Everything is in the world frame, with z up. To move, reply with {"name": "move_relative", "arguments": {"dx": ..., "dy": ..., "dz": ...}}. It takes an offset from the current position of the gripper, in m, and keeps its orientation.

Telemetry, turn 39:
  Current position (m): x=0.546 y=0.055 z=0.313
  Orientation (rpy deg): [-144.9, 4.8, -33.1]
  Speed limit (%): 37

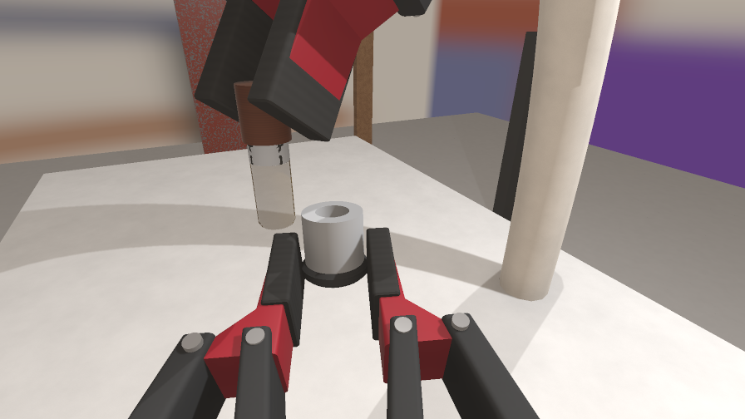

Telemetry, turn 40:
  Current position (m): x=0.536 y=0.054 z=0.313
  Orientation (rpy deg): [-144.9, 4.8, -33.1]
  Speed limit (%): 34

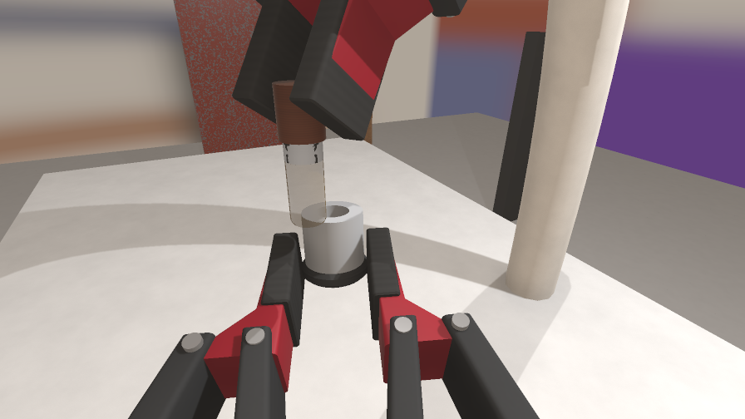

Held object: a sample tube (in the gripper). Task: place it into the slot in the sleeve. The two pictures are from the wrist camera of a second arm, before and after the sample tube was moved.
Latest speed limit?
34%
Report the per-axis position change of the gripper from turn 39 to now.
x=-0.010 y=-0.001 z=0.000
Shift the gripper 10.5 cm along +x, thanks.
{"name": "move_relative", "arguments": {"dx": 0.105, "dy": 0.000, "dz": 0.000}}
